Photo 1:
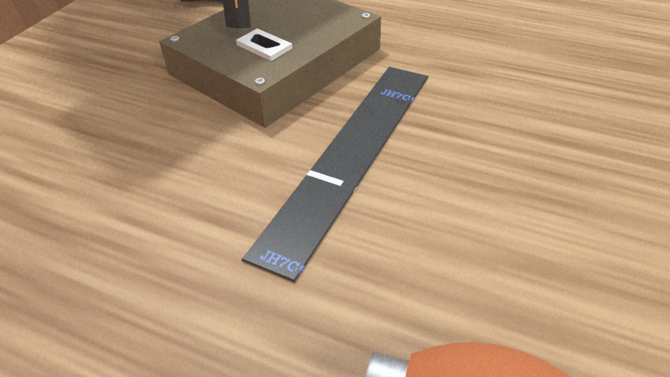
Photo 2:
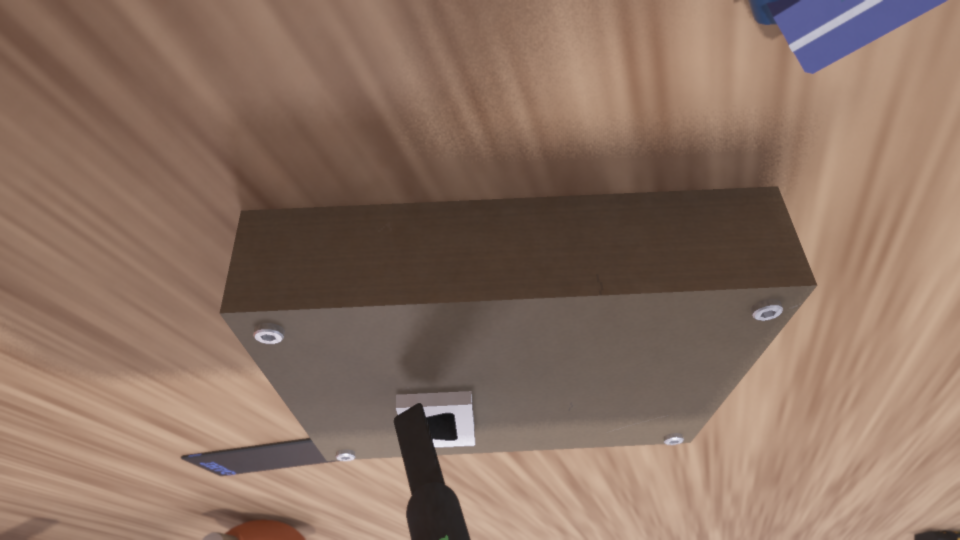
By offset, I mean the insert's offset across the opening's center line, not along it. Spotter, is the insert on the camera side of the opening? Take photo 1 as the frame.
No
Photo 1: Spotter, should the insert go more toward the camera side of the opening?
Yes
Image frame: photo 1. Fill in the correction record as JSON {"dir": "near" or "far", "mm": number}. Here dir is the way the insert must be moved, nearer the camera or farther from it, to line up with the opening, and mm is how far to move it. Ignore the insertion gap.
{"dir": "near", "mm": 7.9}
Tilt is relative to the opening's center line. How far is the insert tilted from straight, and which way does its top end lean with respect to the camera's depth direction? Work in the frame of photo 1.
19.9 degrees, top end away from the camera
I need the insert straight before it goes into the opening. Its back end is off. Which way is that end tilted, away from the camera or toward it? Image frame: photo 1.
Away from the camera.
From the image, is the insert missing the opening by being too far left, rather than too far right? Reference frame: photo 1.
Yes
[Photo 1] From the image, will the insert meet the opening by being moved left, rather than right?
No
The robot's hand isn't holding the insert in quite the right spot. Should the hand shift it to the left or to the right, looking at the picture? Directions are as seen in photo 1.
It should shift it to the right.
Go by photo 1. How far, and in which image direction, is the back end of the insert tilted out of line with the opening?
3.1° to the right
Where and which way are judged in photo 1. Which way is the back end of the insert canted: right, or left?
It's canted right.
